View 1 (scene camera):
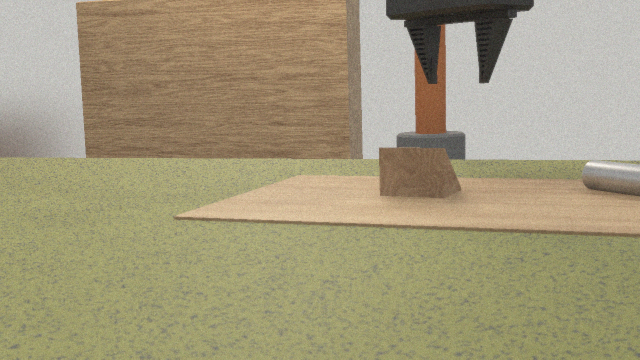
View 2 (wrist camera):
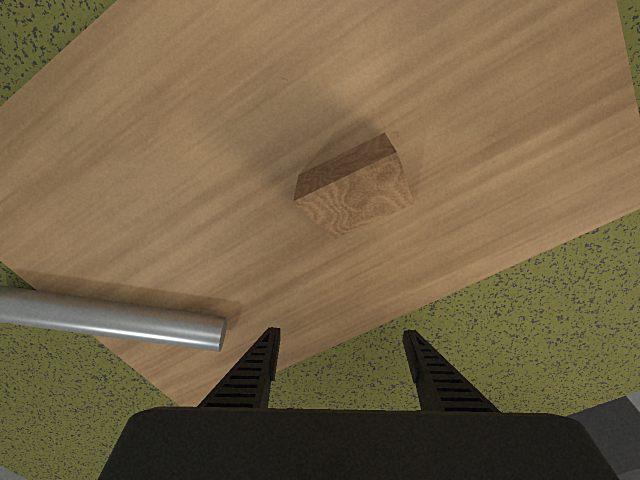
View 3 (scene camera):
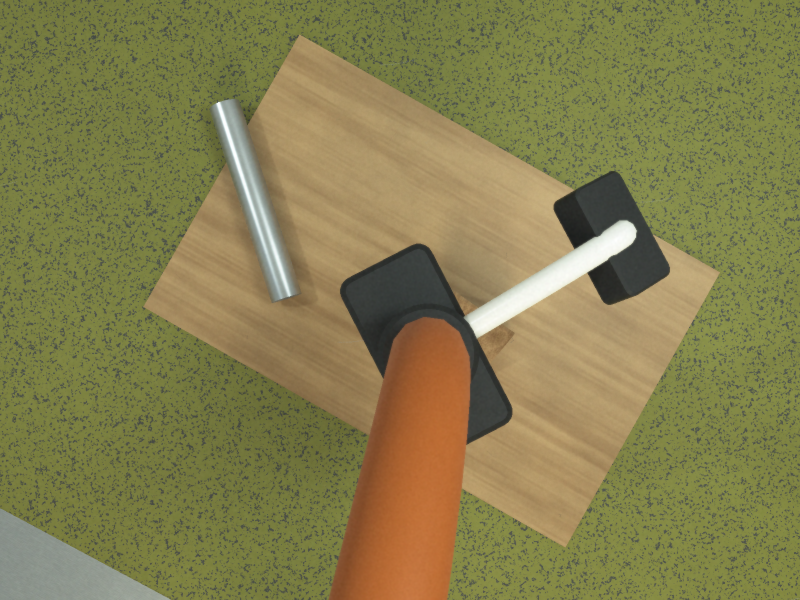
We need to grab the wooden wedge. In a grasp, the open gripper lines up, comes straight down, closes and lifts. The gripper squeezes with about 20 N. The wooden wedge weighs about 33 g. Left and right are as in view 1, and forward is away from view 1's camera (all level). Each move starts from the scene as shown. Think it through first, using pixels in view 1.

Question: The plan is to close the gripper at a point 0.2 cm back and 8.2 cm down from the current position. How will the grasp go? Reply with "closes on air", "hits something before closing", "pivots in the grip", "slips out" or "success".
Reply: Open fingertips: [436, 181] and [482, 186]
Their height above the table: 0.6 cm
Way in: clear.
The fingers overlap it by 0.2 cm from their tips.
They meet a corner or a slope.
That's too steep for friction to hold.
Answer: slips out

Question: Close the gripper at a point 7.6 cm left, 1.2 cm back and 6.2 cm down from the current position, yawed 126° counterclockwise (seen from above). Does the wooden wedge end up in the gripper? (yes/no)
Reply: Open fingertips: [359, 166] and [374, 159]
Their height above the table: 2.6 cm
Way in: clear.
Between the pads: nothing. They close 0.8 cm to the side of it.
Answer: no
